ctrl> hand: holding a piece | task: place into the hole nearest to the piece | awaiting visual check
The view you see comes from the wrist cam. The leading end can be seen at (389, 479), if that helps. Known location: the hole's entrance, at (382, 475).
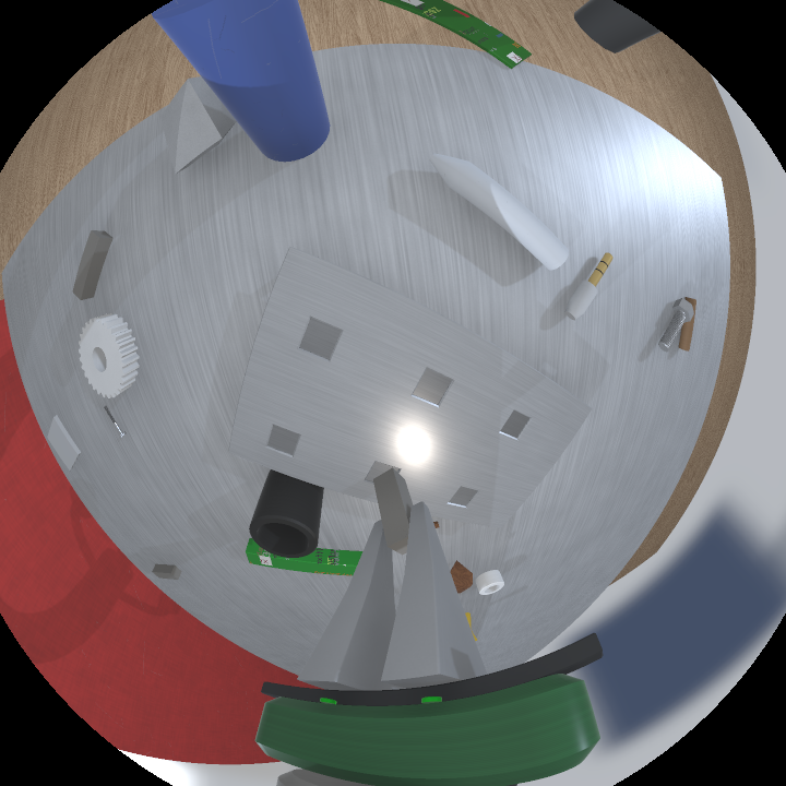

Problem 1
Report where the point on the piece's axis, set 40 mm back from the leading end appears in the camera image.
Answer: (405, 540)
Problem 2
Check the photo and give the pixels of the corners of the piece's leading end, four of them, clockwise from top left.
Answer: (373, 479), (392, 467), (405, 479), (386, 490)
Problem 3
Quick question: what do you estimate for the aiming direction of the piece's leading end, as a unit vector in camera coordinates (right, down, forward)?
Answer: [-0.19, -0.48, 0.86]
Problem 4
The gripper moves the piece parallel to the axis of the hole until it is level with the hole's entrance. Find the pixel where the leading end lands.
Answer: (388, 475)
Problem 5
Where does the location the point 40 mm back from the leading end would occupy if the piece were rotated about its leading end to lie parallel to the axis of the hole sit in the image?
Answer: (398, 536)
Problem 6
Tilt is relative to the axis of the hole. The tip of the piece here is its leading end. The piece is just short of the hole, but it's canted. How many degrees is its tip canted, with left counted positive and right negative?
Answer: +4.3°
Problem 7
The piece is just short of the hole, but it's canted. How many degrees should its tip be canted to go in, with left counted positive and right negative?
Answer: -4.3°
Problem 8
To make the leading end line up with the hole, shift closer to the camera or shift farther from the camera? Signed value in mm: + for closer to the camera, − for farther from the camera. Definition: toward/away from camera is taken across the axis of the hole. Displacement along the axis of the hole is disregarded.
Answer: 0.5
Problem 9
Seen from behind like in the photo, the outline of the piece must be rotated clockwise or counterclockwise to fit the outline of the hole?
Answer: counterclockwise
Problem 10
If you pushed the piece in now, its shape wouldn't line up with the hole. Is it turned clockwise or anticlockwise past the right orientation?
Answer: It's turned clockwise past it.
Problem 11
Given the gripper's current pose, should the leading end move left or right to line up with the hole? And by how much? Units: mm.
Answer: left, 3.5 mm
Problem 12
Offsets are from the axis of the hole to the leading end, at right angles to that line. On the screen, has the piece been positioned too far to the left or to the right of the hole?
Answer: It has been positioned too far to the right.
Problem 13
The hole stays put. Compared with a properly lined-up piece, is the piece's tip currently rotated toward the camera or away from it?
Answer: The tip is rotated 6.0° toward the camera.
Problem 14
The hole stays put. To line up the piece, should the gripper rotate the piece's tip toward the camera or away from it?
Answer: Rotate the tip 6.0° away from the camera.
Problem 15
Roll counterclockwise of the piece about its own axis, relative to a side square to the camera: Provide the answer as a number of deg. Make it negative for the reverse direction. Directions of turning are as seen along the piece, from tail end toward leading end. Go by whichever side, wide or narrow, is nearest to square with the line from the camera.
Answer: 23.4
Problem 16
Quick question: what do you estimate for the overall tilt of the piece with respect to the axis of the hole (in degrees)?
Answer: 7.4°
